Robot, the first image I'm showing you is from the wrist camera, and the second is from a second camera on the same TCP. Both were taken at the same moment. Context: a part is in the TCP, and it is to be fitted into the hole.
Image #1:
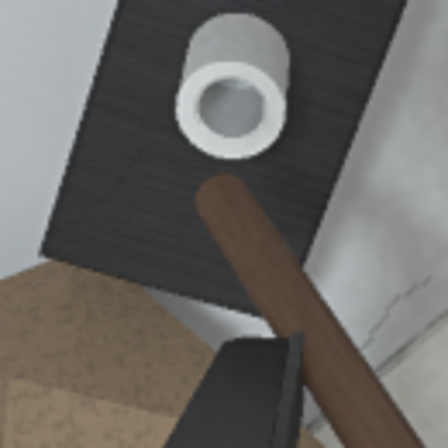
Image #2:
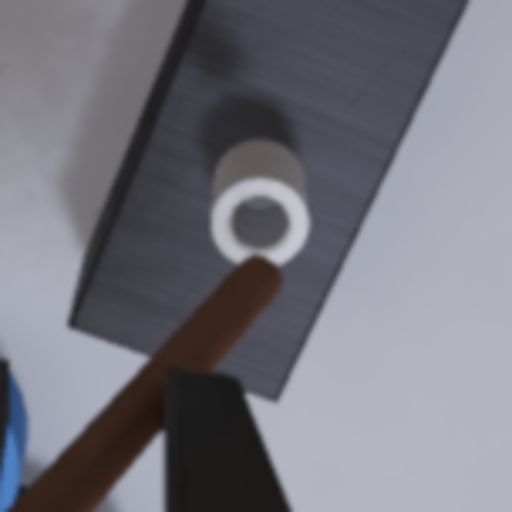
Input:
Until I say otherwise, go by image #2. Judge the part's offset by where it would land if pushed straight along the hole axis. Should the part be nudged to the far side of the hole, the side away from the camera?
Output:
Yes
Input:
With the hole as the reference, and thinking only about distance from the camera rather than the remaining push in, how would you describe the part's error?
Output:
Closer to the camera than the target
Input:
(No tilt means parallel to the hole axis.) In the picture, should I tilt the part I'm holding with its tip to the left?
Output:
Yes
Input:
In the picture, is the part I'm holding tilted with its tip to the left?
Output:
No
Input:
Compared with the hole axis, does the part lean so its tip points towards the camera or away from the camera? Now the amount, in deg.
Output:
1° away
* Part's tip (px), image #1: [222, 198]
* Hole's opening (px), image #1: [230, 110]
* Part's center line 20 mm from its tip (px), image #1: [301, 319]
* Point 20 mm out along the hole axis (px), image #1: [215, 218]
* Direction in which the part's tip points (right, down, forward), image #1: [-0.44, -0.44, 0.78]
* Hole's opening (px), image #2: [259, 224]
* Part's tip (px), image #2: [259, 277]
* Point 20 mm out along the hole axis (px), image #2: [260, 313]
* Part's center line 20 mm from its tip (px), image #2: [173, 374]
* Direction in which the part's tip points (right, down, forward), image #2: [0.35, -0.36, 0.87]
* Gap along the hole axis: 14.8 mm
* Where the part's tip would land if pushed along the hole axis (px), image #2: [258, 214]
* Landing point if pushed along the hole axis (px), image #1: [233, 120]
